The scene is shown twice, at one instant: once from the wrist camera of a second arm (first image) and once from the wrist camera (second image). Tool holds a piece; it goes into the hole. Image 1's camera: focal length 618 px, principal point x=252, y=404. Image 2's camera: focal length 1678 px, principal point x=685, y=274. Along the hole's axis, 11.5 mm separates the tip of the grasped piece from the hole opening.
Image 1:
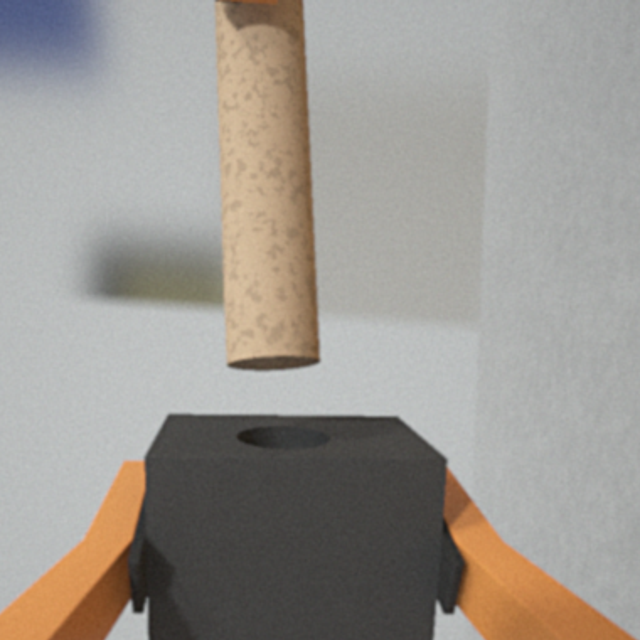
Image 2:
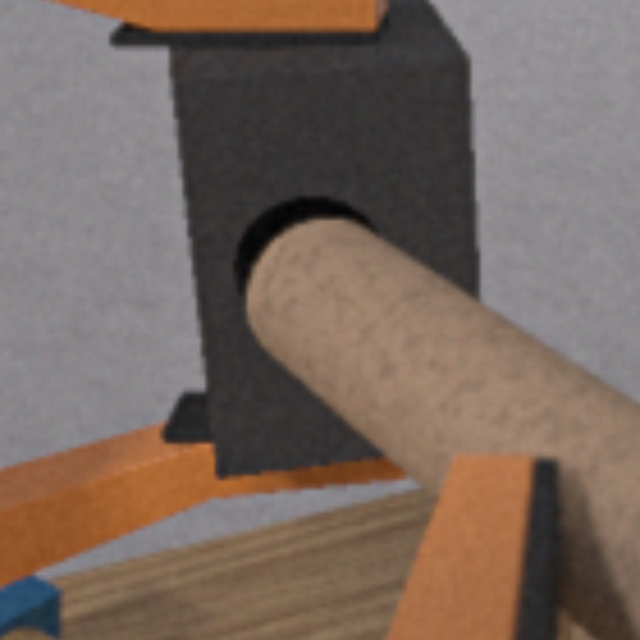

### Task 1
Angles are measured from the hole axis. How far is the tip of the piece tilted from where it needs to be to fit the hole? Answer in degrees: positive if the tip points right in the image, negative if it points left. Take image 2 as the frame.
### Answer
-17°
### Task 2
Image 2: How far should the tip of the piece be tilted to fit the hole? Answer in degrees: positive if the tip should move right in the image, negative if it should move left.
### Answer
+17°
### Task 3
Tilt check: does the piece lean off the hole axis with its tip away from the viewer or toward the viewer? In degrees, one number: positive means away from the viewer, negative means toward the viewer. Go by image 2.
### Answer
0
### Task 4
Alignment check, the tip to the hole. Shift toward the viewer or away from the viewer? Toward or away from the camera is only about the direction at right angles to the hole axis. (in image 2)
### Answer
away
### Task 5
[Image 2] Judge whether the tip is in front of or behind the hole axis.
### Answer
in front
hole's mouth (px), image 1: x=282, y=436
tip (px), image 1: x=273, y=363
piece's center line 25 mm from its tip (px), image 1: x=267, y=207
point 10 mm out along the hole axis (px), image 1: x=284, y=373
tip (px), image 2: x=322, y=293
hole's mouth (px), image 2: x=310, y=266
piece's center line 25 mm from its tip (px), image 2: x=440, y=382
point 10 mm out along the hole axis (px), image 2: x=320, y=304
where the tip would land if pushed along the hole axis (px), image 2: x=311, y=250
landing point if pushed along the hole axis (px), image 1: x=272, y=436
